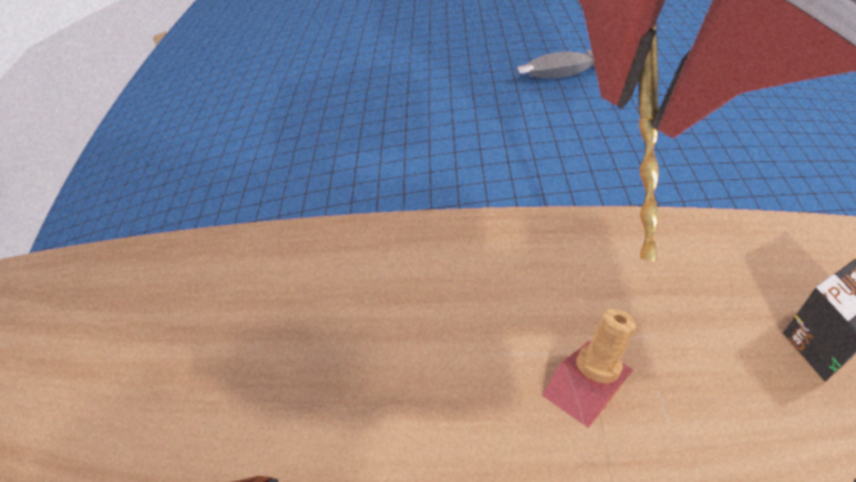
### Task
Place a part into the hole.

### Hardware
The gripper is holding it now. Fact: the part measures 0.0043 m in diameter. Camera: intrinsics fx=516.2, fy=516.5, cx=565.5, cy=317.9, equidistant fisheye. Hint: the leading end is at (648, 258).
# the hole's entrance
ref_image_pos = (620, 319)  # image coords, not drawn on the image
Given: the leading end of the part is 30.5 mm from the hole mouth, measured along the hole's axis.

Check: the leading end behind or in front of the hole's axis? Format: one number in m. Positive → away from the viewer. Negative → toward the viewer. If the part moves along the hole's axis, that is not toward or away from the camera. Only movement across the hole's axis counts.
-0.0185
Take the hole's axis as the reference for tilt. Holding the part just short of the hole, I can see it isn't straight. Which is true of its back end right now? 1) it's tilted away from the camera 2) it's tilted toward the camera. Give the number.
2
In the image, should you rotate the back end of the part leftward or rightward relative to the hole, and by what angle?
Rightward, 20°
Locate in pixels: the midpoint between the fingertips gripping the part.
(640, 112)
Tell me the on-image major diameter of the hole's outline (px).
15
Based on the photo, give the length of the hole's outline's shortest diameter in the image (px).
8
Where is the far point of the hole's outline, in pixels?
(622, 315)
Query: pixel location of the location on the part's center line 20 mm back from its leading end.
(649, 182)
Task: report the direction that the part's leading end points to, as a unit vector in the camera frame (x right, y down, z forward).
[0.07, 0.80, 0.59]
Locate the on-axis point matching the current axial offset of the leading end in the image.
(659, 233)
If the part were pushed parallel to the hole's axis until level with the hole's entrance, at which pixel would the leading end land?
(605, 351)
